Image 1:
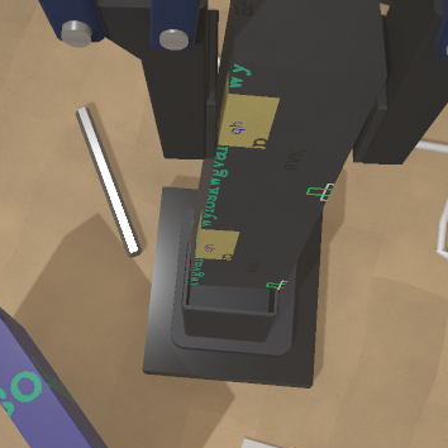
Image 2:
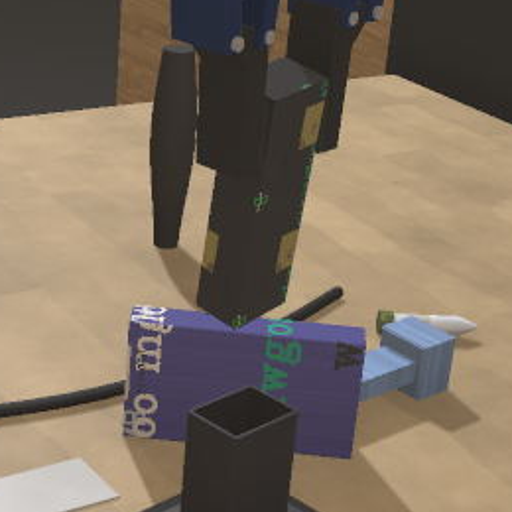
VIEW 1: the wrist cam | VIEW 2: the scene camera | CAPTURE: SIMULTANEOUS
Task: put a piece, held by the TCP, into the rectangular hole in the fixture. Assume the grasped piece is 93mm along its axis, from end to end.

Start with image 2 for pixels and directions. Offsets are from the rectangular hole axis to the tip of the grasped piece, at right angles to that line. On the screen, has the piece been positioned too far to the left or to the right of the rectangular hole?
It has been positioned too far to the left.
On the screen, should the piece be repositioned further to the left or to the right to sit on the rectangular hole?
It should be repositioned further to the right.
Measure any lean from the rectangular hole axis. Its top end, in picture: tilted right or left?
right
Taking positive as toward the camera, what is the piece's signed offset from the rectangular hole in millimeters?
-4.2 mm
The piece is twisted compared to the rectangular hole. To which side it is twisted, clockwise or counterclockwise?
Counterclockwise
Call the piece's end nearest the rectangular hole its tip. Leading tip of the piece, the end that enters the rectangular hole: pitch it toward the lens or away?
Toward the lens
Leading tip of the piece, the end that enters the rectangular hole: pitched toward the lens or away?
Away
